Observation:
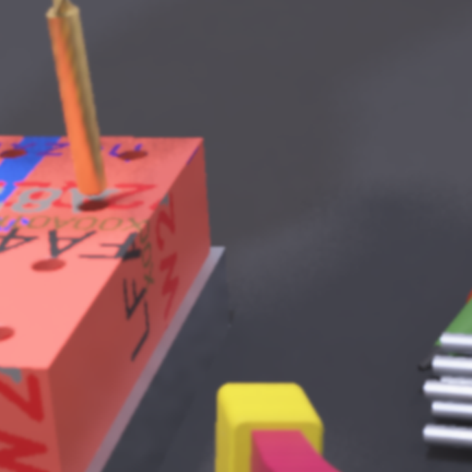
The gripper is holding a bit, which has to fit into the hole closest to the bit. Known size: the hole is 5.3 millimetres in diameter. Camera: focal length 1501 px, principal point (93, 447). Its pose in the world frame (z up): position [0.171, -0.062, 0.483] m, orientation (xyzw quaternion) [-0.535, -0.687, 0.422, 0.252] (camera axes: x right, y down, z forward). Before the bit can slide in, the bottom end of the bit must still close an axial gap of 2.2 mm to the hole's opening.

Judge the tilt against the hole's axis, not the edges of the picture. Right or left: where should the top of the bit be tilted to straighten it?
right
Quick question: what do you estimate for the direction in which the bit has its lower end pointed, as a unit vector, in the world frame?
[-0.07, 0.03, -1.00]
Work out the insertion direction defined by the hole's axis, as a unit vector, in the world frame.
[0.00, 0.00, -1.00]
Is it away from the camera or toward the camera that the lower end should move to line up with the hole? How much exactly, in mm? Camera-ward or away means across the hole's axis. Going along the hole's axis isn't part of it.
1 mm toward
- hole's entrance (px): (93, 205)
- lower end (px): (93, 190)
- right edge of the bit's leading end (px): (105, 188)
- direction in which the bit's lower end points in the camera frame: [0.16, 0.81, 0.56]
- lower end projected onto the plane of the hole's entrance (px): (94, 203)
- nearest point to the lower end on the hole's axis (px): (92, 192)
